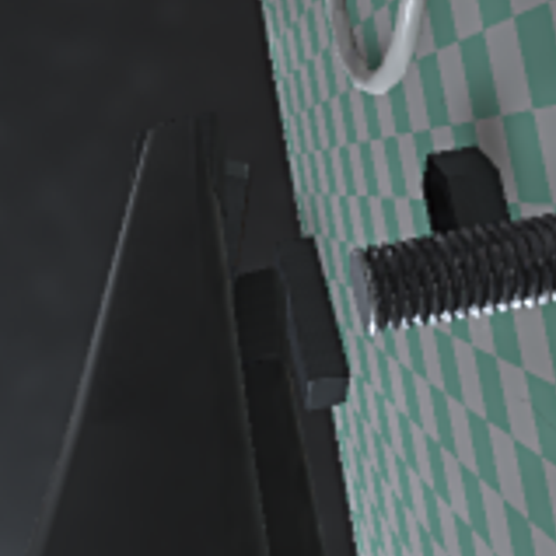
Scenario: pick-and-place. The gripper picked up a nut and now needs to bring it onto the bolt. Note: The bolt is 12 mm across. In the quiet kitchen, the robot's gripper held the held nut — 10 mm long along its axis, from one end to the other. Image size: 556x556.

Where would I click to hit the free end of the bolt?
(360, 291)

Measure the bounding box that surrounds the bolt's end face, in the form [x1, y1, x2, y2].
[348, 248, 372, 335]

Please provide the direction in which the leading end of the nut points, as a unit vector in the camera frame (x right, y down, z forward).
[0.99, 0.17, -0.01]

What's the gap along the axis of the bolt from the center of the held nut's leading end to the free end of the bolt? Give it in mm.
16 mm

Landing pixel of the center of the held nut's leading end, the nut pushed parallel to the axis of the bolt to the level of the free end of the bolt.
(356, 223)

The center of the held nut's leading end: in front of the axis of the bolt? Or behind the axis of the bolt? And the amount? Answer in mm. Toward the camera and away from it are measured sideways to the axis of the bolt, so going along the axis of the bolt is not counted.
Hard to tell from this view: somewhere between 15 mm in front and 4 mm in front. A closer look or another angle would help.

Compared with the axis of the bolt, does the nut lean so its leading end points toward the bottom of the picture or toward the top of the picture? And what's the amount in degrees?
Down, 19 deg

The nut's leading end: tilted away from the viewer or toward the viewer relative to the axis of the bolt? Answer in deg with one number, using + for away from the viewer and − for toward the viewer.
-1
